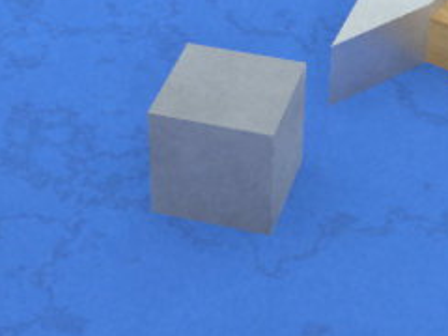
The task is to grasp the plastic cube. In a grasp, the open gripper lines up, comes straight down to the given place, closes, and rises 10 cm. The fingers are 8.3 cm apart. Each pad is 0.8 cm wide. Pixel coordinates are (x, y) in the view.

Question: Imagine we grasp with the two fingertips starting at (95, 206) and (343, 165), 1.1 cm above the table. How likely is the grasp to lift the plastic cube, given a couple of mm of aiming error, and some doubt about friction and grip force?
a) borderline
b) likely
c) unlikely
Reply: a
